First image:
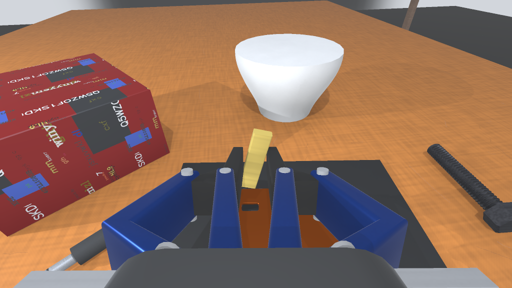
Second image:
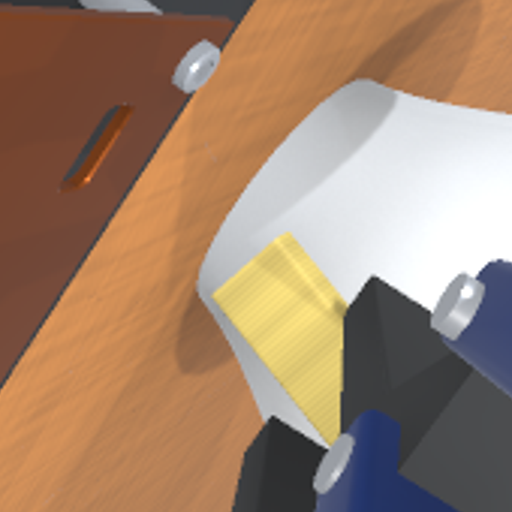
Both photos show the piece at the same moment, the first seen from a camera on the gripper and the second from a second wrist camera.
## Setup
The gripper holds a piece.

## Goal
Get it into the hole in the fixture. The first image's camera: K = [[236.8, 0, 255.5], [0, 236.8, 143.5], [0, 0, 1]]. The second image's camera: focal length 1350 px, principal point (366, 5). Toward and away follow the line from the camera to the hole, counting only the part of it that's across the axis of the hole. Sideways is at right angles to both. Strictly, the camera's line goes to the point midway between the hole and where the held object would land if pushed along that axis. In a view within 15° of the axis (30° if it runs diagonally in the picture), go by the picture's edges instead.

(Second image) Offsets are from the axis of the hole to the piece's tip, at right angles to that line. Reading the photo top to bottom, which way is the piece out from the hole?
Toward the top
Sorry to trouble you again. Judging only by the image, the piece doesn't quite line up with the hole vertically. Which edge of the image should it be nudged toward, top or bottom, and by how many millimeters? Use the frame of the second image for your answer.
Bottom, 0.9 mm
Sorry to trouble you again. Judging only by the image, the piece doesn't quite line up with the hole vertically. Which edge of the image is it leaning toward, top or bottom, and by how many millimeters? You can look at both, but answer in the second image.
Top, 0.9 mm
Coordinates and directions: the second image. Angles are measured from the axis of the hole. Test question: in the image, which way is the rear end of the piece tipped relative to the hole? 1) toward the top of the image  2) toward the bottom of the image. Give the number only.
2
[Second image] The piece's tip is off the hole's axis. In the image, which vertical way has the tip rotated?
Up
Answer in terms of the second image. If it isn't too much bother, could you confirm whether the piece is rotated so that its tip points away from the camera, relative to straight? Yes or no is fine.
No
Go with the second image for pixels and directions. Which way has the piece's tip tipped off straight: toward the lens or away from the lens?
Toward the lens, by 8°.
